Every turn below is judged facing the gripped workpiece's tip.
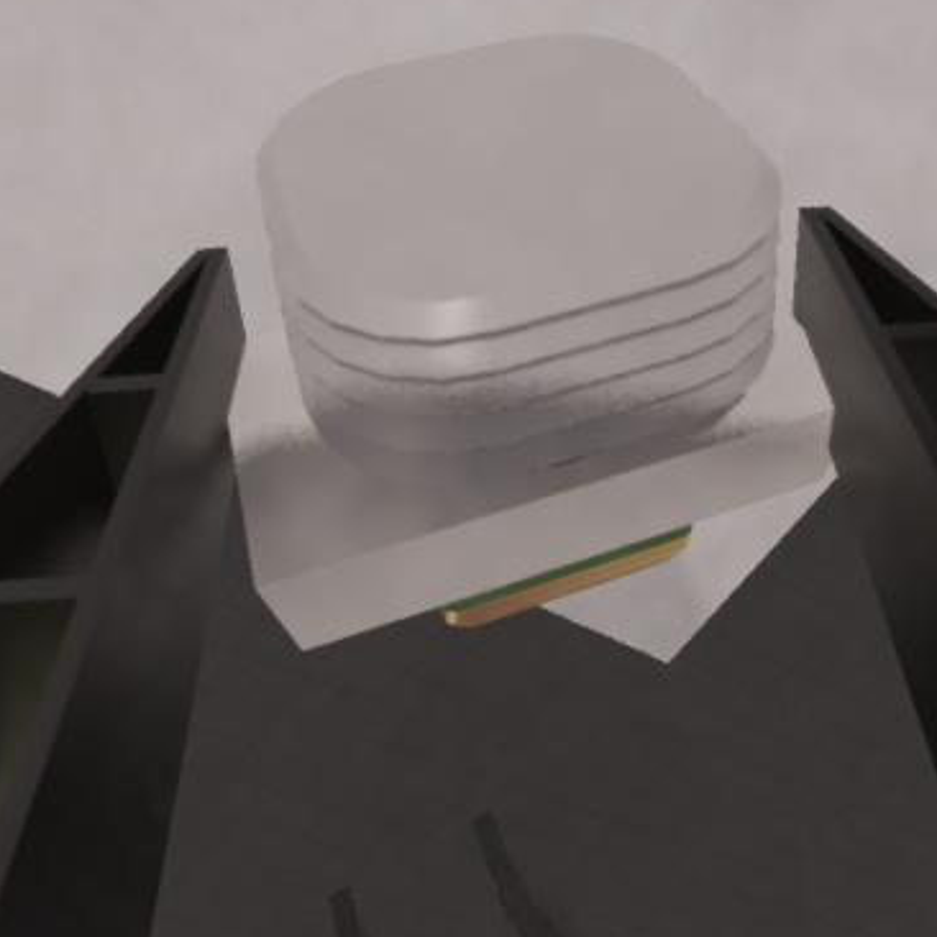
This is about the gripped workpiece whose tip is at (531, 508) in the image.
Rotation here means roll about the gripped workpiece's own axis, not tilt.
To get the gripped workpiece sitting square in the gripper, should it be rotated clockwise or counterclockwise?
counterclockwise
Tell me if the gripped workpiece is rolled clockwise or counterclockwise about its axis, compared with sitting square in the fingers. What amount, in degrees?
clockwise, 16 deg
